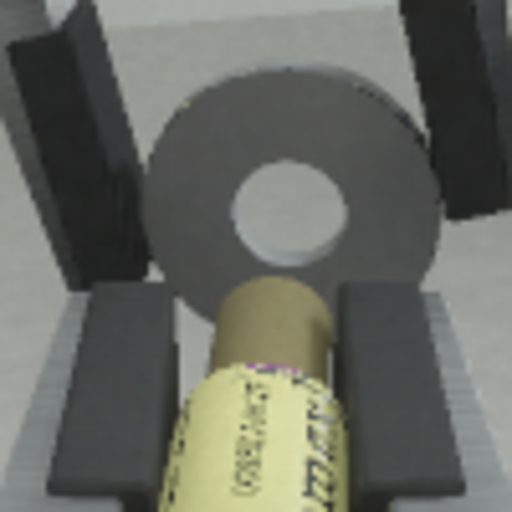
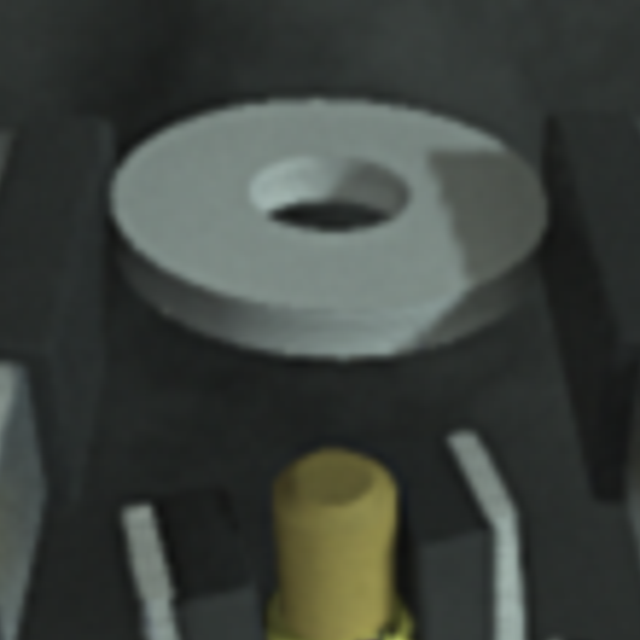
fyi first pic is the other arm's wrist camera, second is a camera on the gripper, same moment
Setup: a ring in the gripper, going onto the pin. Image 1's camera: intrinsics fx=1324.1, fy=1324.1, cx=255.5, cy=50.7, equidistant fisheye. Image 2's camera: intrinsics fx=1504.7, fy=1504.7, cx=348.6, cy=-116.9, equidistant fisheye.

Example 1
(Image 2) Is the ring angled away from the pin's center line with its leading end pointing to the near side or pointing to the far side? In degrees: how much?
4.5° to the near side
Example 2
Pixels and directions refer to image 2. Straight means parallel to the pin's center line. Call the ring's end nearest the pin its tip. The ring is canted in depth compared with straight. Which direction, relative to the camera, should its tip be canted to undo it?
Away from the camera
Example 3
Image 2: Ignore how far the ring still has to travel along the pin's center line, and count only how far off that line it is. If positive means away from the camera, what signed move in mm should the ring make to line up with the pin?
-2 mm
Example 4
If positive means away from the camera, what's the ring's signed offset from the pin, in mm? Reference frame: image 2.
+2 mm
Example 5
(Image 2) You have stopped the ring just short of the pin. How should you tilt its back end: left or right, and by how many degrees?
Left, 2.5°
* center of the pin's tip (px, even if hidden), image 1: (274, 318)
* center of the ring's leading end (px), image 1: (289, 215)
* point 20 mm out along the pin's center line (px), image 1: (283, 233)
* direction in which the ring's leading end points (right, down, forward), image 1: [-0.13, 0.25, -0.96]
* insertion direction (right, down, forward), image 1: [-0.06, 0.32, -0.95]
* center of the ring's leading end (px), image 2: (328, 237)
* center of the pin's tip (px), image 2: (333, 478)
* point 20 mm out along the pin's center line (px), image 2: (330, 319)
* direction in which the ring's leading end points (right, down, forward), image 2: [-0.03, 0.96, 0.29]
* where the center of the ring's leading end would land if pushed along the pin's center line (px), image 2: (332, 467)
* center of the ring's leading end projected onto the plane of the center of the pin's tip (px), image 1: (277, 330)
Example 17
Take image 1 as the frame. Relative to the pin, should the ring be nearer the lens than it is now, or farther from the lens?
Nearer
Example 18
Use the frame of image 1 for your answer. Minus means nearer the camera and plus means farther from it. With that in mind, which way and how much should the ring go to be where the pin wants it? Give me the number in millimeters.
-1 mm
